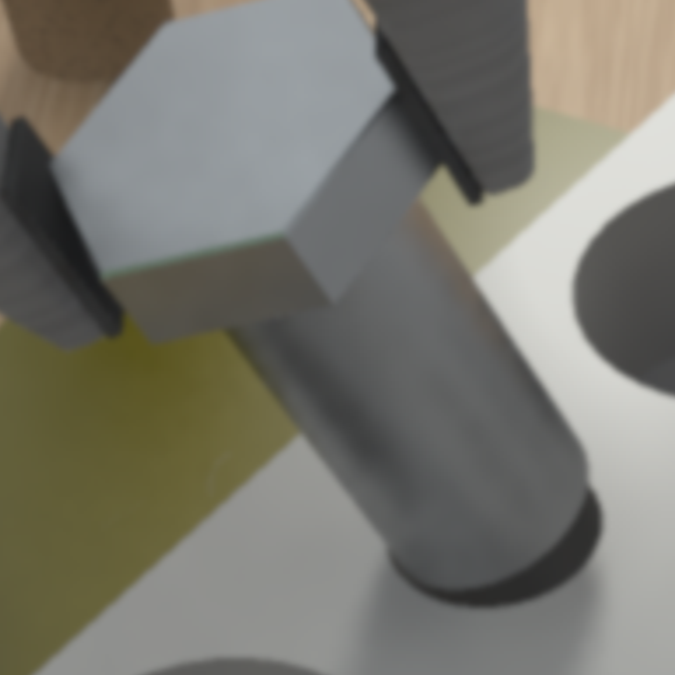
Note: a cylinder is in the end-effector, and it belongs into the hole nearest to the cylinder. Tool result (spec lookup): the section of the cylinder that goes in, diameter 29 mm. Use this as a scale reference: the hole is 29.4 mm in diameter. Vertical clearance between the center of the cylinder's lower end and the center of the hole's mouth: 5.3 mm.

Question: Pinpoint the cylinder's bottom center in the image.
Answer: (489, 500)
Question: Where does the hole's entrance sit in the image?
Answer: (494, 527)
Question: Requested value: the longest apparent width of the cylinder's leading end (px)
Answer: 218
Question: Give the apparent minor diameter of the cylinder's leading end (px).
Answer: 147
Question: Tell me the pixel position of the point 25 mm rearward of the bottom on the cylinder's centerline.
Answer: (404, 381)
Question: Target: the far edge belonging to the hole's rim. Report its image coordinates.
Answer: (481, 452)
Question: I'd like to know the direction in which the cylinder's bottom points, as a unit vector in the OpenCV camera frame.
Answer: [0.35, 0.54, 0.76]
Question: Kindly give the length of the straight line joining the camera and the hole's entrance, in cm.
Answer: 44.8 cm
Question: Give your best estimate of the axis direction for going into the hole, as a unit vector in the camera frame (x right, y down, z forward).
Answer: [0.04, 0.64, 0.77]
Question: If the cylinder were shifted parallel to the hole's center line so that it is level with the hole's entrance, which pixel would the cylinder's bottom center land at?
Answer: (494, 528)
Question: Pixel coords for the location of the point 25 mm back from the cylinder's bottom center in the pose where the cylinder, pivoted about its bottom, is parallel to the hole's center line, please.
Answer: (465, 362)
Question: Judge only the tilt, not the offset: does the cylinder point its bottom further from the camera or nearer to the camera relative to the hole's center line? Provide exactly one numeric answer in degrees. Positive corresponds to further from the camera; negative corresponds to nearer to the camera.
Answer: 0
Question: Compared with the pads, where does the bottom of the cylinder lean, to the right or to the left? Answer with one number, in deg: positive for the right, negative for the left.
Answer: -1
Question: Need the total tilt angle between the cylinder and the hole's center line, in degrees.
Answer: 19
